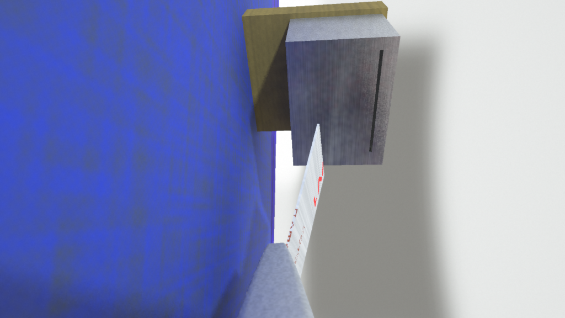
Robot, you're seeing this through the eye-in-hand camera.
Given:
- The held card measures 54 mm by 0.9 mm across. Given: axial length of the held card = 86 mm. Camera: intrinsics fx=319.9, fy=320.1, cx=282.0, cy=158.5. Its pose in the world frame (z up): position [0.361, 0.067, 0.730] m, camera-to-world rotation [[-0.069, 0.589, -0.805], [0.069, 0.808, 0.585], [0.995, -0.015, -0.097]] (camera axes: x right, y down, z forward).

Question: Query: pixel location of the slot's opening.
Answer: [375, 106]

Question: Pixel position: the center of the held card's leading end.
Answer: [321, 153]

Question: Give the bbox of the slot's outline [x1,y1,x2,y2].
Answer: [369, 52, 383, 150]

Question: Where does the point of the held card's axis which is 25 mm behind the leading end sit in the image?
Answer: [309, 201]

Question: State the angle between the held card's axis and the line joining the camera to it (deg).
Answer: 64

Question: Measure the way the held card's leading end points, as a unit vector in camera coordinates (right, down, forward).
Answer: [0.26, -0.88, 0.39]

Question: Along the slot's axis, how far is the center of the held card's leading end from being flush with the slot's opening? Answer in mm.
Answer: 16 mm

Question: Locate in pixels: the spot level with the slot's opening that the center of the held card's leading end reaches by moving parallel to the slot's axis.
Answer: [320, 135]

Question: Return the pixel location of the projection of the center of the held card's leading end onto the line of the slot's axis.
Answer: [381, 122]

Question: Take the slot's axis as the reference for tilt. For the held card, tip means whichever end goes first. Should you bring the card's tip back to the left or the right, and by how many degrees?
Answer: The left, 19°

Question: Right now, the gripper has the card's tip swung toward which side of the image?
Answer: Right

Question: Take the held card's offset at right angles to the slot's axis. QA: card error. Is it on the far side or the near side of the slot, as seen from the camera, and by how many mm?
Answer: Far side, 10 mm

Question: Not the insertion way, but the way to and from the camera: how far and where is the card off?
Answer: 10 mm too far from the camera

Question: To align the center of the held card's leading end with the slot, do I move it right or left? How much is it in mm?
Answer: 29 mm right

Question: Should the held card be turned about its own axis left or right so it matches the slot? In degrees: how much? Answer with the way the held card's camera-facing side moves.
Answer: 0 deg

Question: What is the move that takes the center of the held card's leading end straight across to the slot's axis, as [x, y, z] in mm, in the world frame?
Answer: [0.0, -16.1, 26.7]

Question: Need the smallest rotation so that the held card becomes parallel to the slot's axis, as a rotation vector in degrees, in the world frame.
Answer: [0, -14, -28]

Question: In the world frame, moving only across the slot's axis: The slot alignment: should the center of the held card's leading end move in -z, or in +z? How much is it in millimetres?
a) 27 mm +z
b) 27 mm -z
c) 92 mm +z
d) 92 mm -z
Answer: a

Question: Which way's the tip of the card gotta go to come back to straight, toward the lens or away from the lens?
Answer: Away

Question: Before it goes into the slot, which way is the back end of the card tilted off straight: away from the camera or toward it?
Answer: The back end is tilted 26° away from the camera.
